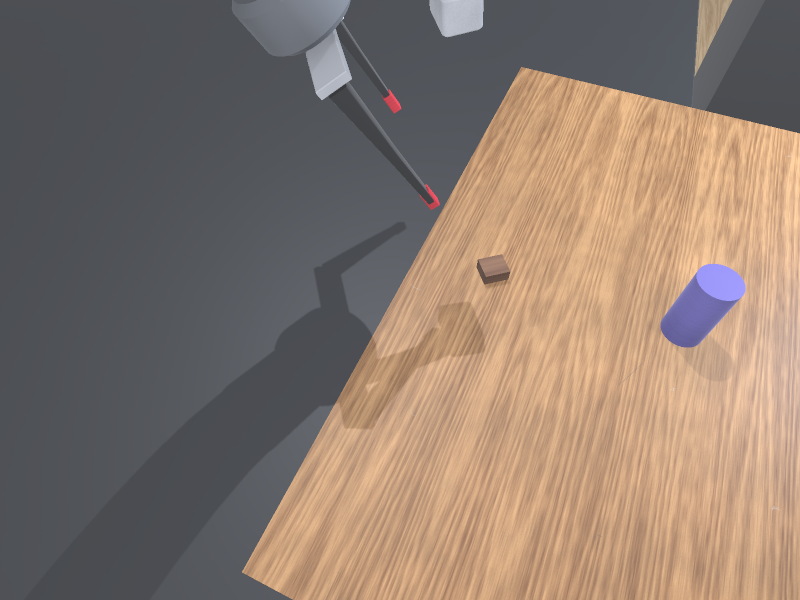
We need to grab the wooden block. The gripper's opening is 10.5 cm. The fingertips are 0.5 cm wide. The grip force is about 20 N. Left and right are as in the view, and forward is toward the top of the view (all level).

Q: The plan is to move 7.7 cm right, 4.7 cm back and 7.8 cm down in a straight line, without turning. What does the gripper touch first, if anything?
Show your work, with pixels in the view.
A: Path of the gripper's tip: (414, 152) to (504, 263)
Height above the table: 10.3 cm to 2.5 cm
Nothing is in the way.
Answer: Nothing
